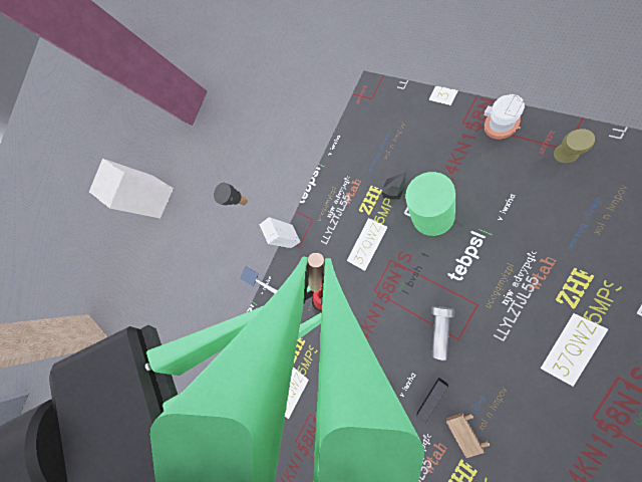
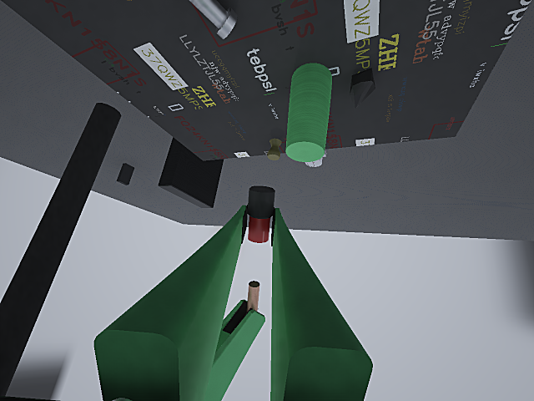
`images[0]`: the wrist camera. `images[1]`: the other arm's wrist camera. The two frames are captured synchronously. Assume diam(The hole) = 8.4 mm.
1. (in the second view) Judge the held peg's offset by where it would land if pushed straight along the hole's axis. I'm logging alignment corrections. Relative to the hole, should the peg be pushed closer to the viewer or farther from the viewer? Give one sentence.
It should be pushed farther from the viewer.
